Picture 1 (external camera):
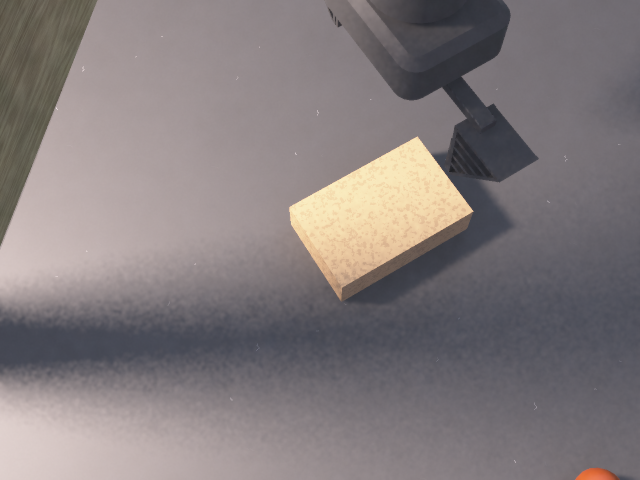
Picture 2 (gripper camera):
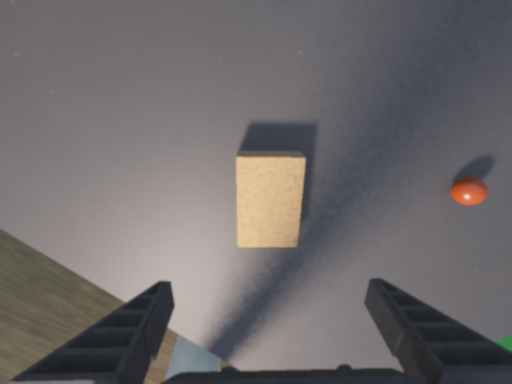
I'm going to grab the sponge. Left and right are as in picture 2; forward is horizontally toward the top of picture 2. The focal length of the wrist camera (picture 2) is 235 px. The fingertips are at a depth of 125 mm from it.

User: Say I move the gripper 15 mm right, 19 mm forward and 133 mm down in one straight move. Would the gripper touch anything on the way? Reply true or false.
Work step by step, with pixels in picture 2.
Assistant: Path of the gripper's tip: (270, 292) to (276, 177)
Height above the table: 159 mm to 26 mm
Nothing is in the way.
Answer: false
